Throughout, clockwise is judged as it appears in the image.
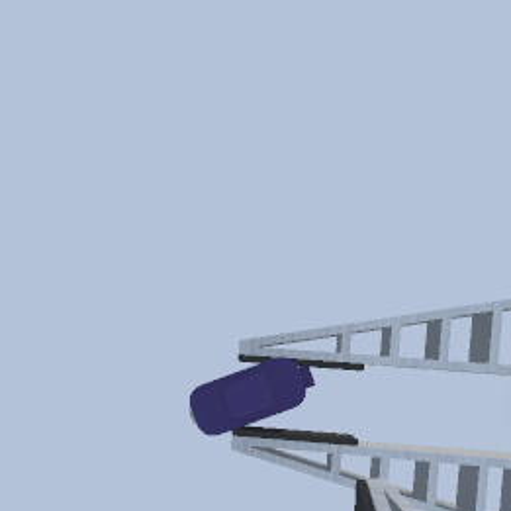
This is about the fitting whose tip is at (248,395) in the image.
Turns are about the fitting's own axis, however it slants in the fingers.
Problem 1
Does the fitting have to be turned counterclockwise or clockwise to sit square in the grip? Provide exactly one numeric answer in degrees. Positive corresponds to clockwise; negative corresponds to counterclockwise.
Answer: 24
